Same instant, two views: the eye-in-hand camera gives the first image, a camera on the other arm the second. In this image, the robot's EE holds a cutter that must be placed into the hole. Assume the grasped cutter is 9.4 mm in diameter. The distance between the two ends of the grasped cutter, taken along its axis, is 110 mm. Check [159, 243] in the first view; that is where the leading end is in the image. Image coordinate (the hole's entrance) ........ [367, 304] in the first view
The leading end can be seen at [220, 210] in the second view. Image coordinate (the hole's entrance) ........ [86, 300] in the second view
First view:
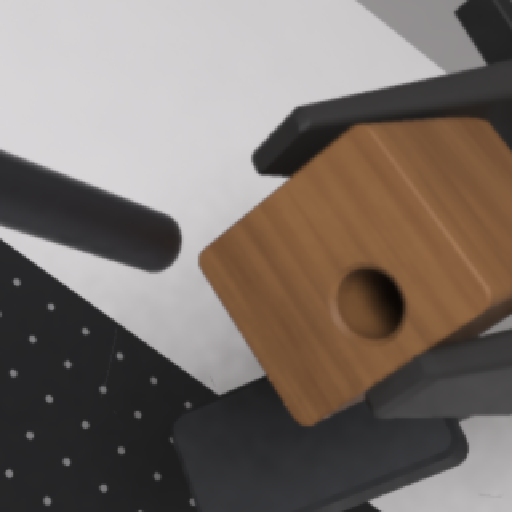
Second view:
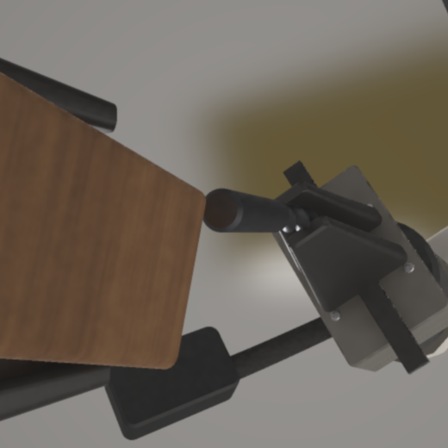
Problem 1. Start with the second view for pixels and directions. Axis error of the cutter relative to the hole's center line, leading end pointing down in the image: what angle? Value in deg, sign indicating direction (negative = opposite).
10

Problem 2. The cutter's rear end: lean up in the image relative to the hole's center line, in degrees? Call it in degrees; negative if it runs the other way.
10

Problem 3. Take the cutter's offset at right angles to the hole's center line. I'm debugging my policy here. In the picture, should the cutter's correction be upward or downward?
Downward

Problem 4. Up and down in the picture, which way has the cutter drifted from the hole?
Up

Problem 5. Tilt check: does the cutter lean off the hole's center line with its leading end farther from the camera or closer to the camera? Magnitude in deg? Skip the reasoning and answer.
14 deg closer

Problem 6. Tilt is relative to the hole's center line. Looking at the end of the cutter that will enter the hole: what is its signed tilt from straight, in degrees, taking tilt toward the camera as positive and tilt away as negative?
14°

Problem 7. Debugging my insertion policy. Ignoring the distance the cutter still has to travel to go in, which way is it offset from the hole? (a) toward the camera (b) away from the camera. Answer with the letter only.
a

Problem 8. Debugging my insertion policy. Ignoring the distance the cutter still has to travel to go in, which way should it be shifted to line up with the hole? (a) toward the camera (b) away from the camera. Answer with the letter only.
b
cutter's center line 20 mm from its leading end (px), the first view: [85, 217]
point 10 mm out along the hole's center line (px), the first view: [337, 314]
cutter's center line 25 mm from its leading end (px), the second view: [251, 213]
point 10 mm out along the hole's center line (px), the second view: [119, 306]
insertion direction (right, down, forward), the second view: [-0.37, -0.21, -0.91]
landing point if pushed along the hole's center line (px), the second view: [177, 185]
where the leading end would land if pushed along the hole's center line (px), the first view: [217, 232]
